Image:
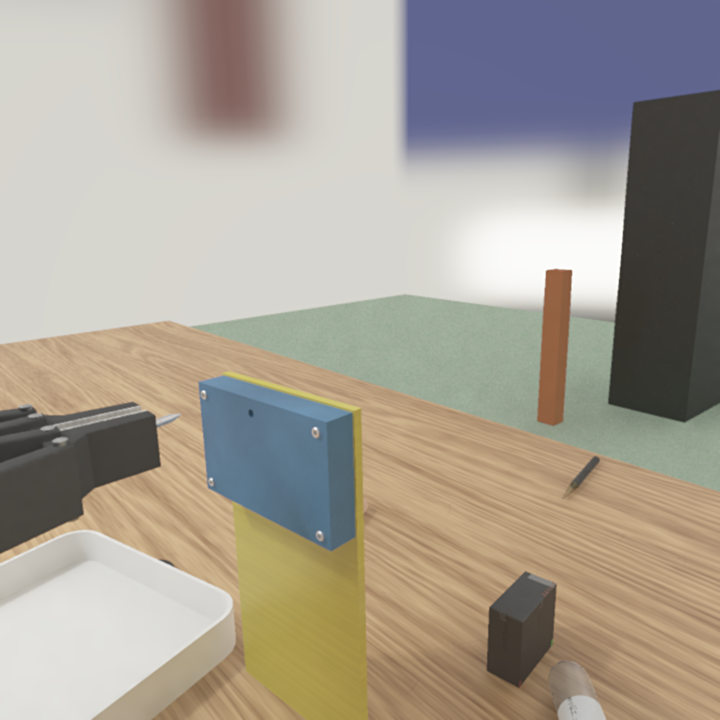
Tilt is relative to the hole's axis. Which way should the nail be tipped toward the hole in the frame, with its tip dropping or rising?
dropping
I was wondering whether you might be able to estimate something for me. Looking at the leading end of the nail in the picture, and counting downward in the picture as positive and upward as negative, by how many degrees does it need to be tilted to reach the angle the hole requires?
+4°
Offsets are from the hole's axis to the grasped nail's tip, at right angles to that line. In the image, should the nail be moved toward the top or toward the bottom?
Bottom
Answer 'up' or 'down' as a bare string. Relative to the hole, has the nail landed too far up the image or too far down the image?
up
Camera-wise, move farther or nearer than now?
Nearer
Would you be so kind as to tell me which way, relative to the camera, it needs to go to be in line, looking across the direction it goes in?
Toward the camera
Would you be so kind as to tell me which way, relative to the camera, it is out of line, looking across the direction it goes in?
Away from the camera
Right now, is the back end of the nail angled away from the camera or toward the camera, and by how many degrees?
Toward the camera, 10 degrees
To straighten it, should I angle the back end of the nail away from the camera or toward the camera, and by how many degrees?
Away from the camera, 10 degrees
